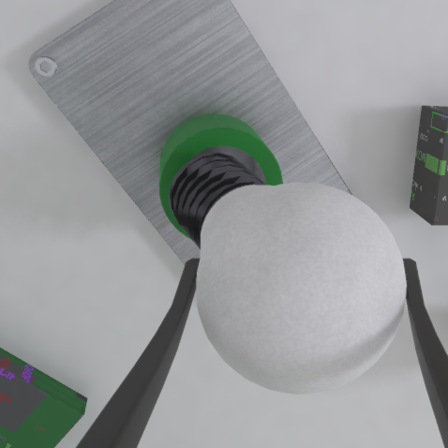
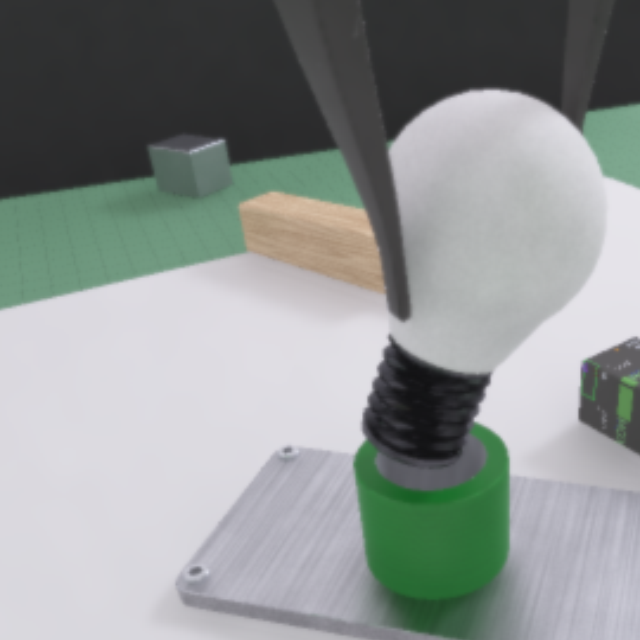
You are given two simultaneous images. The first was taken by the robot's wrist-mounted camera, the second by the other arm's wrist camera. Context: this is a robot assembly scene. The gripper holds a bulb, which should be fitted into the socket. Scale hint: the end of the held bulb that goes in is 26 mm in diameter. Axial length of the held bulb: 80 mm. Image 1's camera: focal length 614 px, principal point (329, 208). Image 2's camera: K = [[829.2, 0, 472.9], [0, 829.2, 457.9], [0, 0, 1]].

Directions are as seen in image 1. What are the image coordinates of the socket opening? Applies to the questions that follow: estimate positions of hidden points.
(222, 188)

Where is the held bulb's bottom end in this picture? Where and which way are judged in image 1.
(208, 190)

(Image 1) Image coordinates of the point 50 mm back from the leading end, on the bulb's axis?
(289, 273)

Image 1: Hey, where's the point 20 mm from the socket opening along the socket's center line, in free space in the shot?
(228, 207)

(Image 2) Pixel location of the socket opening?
(431, 456)

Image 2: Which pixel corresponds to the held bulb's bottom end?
(410, 440)

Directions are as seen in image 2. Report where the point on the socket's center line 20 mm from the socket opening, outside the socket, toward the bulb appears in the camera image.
(426, 386)

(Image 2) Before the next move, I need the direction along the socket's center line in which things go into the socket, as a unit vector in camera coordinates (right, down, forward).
[0.03, 0.81, 0.58]

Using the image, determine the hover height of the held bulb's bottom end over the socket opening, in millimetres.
6.5 mm

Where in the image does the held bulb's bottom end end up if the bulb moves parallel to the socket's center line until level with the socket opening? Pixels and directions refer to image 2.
(412, 462)

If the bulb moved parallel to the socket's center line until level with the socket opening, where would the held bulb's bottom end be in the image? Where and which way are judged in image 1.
(206, 185)

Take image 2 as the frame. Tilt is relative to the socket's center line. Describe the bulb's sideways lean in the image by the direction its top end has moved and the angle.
Right, 21°

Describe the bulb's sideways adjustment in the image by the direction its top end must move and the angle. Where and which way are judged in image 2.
Left, 21°

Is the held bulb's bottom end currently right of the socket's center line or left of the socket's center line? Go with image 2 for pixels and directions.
Left

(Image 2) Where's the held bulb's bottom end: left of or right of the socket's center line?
Left

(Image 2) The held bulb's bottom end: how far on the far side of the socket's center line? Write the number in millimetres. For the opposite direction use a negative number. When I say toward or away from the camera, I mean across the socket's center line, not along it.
-1.8

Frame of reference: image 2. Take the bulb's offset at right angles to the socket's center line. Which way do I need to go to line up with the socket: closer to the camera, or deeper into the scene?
Deeper into the scene.

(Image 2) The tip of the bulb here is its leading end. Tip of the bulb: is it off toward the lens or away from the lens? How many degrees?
Toward the lens, 3°

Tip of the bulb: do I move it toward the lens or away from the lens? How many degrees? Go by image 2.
Away from the lens, 3°
